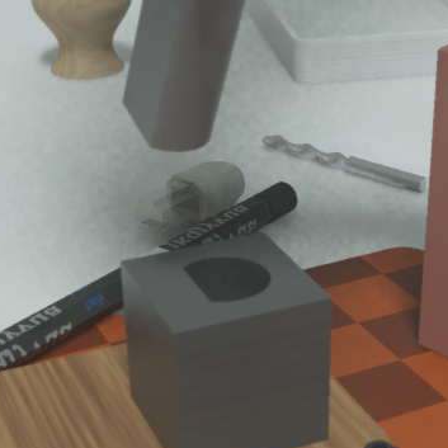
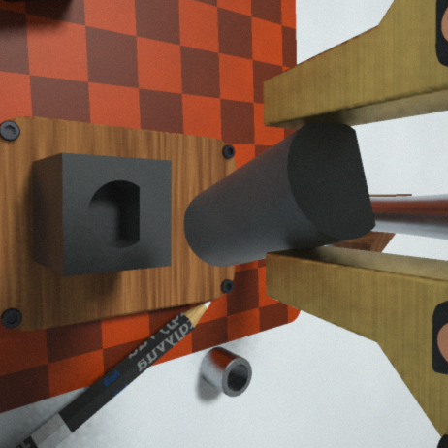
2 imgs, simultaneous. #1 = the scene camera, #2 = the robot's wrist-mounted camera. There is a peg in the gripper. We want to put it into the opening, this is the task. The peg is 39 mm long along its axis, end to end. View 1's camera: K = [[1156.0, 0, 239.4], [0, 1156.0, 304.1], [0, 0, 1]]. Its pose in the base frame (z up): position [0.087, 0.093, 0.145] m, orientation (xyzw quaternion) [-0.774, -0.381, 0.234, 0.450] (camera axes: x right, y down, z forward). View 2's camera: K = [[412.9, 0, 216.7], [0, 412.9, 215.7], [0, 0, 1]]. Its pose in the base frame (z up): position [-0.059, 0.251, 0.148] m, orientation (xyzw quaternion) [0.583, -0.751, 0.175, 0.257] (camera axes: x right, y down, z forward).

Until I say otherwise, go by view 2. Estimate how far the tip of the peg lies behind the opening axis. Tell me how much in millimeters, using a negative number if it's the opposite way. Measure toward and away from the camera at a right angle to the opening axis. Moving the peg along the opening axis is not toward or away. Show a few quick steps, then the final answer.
View 2: tip at (220, 227), opening at (121, 214)
View 1: tip at (162, 124), opening at (222, 278)
Let g be the gap along the axis, d the offset away from view 2's camera, and s the offset downward in view 2
s ≈ 0.9 mm
In view 2 it looks 22.1 mm out along the axis: 0.39 g + 0.92 d - 0.01 s = 22.1
In view 1 it looks 28.0 mm out along the axis: 0.88 g - 0.12 d + 0.45 s = 28.0
Solving: g = 32.7 mm, d = 10.2 mm
Answer: 10.2

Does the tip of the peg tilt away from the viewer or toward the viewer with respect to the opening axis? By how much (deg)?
away, 11°

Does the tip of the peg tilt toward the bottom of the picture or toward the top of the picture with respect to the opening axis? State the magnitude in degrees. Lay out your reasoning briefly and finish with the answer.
Tip at (220, 227)
30 mm back along its center line: (301, 193)
If it were straight, that would be at (327, 237)
The difference has a component of 40.8 px toward the top of the picture
At about 6.04 px/mm, that's 40.8 / 6.04 = 6.8 mm
Its tail end leans asin(6.8 / 30) = 13° that way, so its tip points toward the bottom of the picture
Answer: down, 13°
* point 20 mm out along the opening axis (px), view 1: (219, 183)
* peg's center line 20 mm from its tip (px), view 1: (185, 22)
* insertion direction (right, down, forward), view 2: [-0.59, -0.04, 0.81]
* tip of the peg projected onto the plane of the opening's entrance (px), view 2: (153, 220)
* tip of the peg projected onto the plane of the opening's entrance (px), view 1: (171, 284)
